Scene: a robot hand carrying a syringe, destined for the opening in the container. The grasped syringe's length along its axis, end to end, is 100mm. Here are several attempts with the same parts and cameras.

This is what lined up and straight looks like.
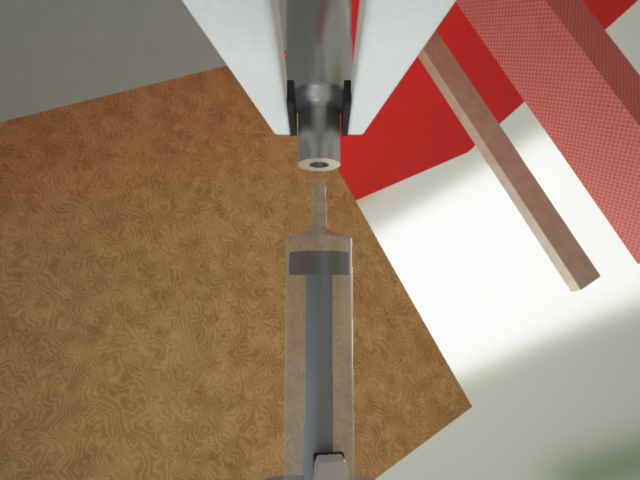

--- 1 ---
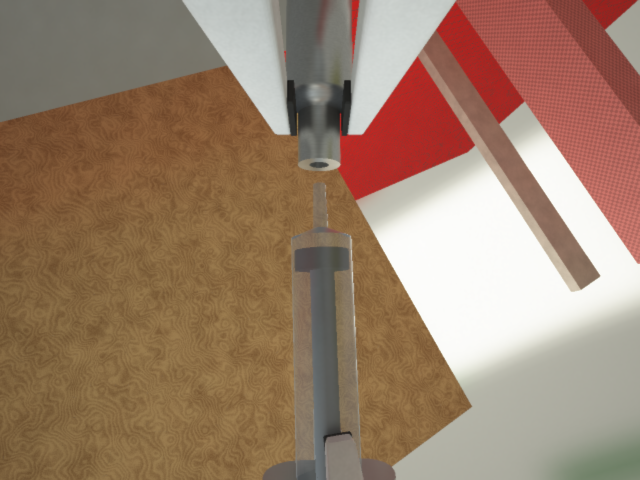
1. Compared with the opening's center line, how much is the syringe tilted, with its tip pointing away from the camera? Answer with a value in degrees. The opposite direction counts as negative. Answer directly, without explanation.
3

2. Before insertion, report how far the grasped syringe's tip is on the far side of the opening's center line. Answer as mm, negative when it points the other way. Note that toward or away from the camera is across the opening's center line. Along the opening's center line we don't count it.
11.1
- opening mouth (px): [319, 164]
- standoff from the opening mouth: 2.7 mm
